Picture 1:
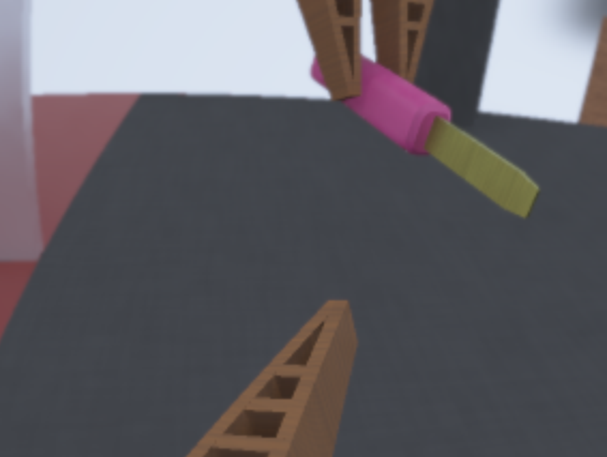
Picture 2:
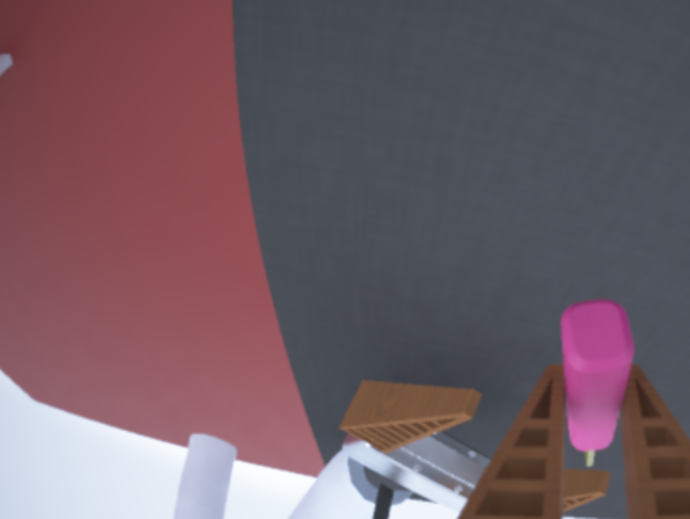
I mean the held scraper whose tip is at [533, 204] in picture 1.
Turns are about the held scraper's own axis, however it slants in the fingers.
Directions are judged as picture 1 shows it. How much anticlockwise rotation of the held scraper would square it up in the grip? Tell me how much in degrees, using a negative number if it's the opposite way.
8.2
